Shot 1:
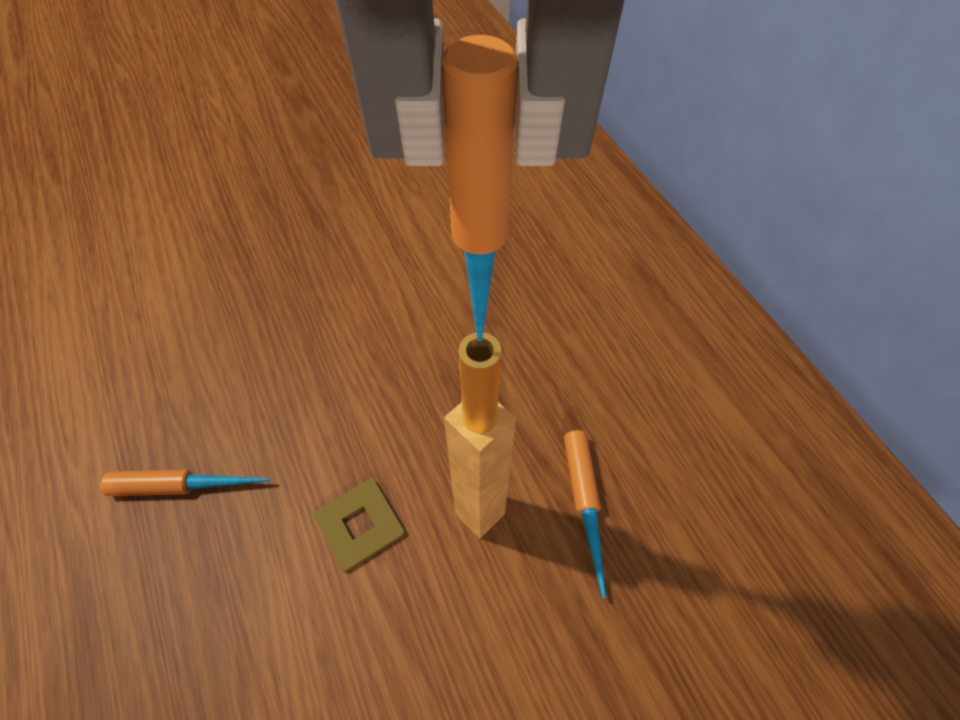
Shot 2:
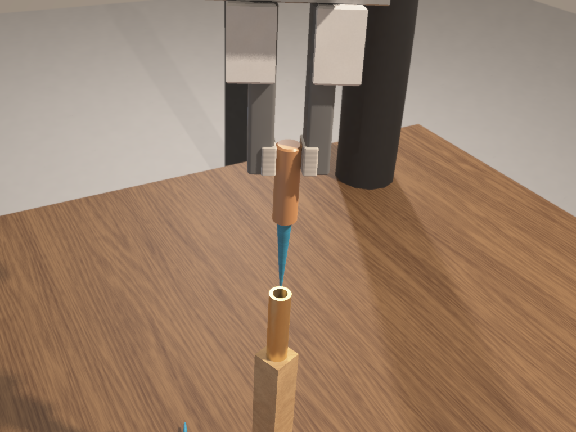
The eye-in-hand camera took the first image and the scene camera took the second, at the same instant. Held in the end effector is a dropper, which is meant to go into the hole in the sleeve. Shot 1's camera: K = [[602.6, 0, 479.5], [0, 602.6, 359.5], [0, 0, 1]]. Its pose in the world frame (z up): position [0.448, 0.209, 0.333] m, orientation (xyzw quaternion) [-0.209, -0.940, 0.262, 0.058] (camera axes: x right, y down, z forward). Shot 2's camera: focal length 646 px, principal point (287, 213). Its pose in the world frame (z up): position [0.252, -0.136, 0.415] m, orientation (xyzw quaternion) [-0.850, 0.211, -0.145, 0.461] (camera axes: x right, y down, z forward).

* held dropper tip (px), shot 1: (479, 338)
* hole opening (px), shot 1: (479, 349)
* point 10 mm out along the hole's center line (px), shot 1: (479, 332)
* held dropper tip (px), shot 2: (280, 284)
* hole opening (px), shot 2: (280, 293)
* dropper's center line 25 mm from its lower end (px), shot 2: (282, 250)
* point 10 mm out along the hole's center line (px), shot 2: (281, 280)
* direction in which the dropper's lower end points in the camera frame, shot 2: [-0.05, 0.84, 0.54]
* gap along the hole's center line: 6 mm
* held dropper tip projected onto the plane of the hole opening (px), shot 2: (280, 293)
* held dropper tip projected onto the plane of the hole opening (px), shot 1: (479, 349)
